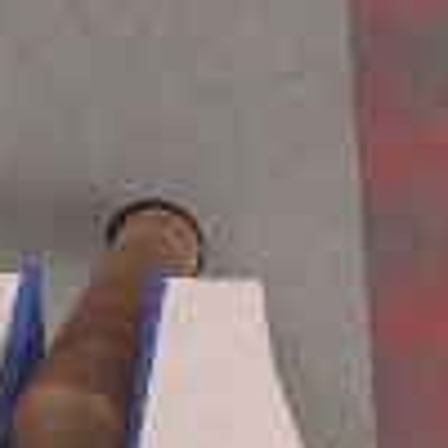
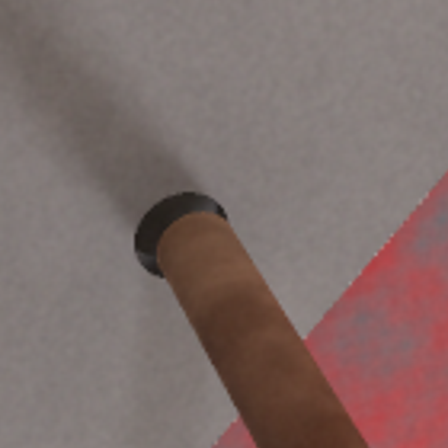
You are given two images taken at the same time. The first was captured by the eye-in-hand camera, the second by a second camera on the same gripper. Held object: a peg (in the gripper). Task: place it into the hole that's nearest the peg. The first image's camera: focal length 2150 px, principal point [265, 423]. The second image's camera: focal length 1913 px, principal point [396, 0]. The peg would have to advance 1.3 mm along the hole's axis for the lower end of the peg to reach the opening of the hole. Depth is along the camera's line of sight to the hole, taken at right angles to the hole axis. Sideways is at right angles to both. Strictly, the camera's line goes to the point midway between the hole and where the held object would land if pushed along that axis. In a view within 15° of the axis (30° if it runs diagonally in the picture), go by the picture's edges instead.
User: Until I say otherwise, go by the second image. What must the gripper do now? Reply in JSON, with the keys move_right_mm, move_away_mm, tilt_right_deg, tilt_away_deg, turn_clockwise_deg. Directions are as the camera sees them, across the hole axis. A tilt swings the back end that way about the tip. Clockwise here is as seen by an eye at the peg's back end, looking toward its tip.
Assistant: {"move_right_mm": -0.4, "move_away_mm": -0.3, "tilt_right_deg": 0, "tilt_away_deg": 0, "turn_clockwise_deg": 0}
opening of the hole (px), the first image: [153, 249]
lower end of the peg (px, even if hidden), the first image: [157, 248]
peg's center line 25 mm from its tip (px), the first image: [121, 325]
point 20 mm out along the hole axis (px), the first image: [125, 309]
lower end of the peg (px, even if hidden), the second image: [193, 244]
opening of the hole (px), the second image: [182, 236]
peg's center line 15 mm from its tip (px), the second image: [259, 357]
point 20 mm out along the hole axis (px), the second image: [270, 390]
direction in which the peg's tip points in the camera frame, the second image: [-0.37, -0.38, 0.85]
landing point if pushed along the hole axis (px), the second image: [188, 235]
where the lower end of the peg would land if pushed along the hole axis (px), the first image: [159, 245]

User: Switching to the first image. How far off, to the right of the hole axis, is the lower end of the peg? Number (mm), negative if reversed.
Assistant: 0.4

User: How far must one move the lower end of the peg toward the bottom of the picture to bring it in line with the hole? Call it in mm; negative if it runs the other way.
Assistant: 0.3
